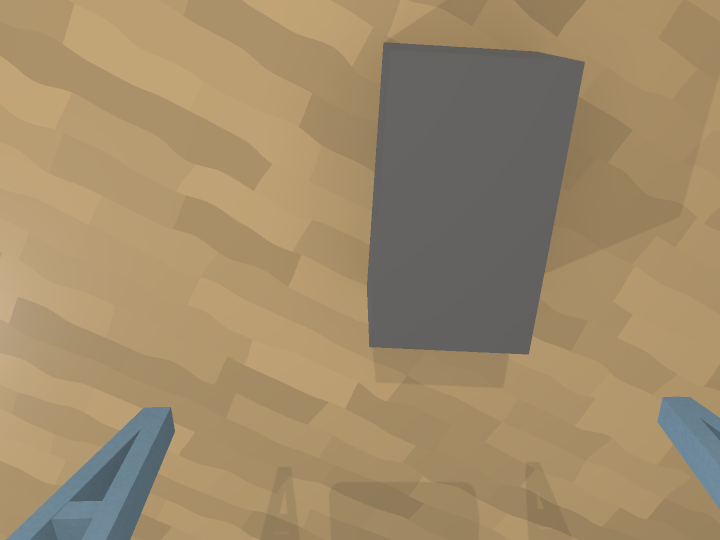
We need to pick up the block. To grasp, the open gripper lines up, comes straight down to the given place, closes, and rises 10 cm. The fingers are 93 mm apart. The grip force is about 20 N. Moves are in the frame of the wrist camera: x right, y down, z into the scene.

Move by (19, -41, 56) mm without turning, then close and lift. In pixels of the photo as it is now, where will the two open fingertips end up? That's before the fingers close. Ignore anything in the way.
(299, 225) and (627, 218)

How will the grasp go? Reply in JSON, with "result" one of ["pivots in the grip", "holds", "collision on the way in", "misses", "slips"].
{"result": "misses"}

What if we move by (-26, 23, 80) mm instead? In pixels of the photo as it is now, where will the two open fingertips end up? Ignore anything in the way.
(169, 428) and (457, 422)

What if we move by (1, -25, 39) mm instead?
(225, 282) and (590, 275)

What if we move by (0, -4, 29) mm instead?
(210, 373) and (599, 366)
